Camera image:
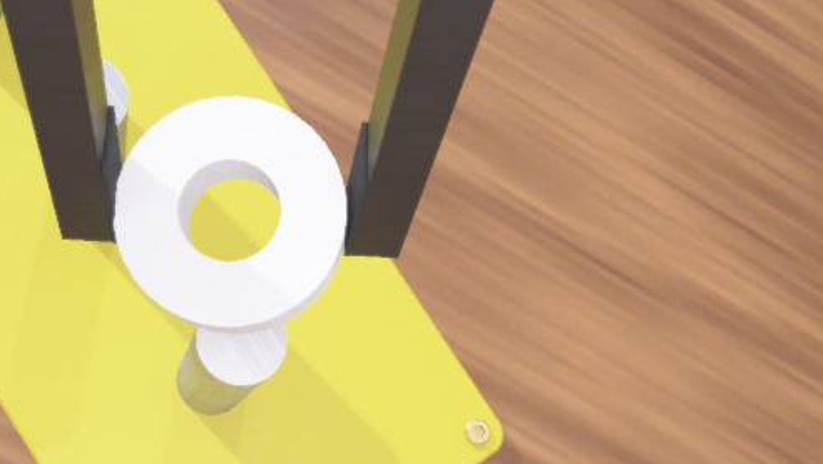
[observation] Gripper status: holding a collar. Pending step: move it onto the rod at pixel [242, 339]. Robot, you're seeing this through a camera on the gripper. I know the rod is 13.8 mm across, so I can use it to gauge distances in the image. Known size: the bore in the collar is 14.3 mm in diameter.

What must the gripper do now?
Swing the collar's back end 12° right and 5° toward the top of the picture, pivoting on its bottom. Shift the collar 0.2 cm right and 1.6 cm toward the bottom of the picture. Then slide it straight on.
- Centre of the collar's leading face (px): [237, 226]
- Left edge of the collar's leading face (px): [129, 225]
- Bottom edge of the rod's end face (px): [241, 385]
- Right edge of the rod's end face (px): [287, 340]
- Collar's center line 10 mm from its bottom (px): [230, 212]
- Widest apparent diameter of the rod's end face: 92 px
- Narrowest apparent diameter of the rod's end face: 89 px
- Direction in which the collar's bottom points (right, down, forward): [0.03, 0.12, 0.99]
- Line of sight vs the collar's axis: 12°
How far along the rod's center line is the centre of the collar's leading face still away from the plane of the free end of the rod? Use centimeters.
Unclear when looking along the axis: roughly 0 to 0.9 cm. A side view would help.
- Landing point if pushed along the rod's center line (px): [232, 237]
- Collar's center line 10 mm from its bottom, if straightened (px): [245, 207]
